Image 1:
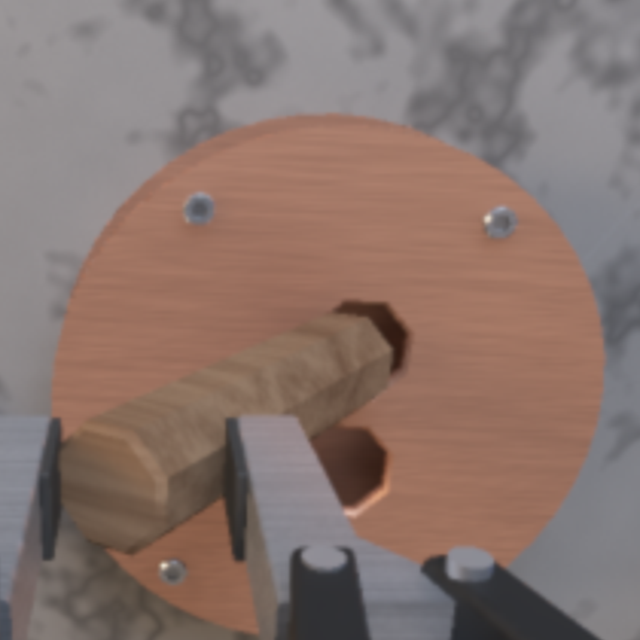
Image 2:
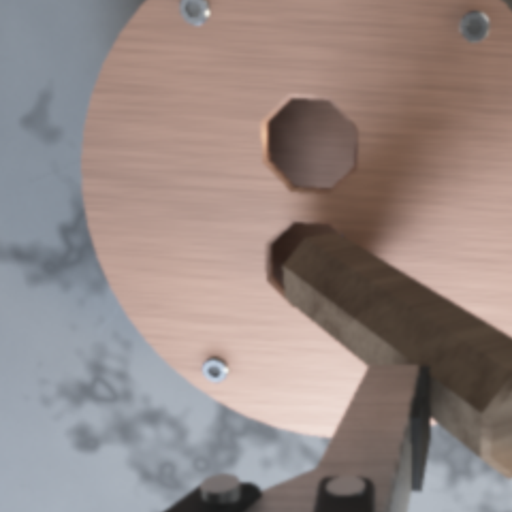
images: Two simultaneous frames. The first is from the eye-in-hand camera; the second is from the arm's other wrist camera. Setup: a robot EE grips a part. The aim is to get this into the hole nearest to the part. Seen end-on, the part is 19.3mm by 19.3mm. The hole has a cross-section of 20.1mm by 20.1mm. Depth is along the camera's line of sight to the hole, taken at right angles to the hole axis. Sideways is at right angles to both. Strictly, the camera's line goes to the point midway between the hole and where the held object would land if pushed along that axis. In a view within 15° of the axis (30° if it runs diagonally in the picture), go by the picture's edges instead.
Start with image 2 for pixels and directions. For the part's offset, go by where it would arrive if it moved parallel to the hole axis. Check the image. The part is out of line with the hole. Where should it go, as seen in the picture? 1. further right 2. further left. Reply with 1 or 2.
2

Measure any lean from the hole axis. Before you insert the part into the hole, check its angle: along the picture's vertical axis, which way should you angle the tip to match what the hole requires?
Down

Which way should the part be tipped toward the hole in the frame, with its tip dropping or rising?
dropping

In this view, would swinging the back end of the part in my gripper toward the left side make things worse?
No

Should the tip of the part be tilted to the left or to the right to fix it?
The tip should be tilted to the right.
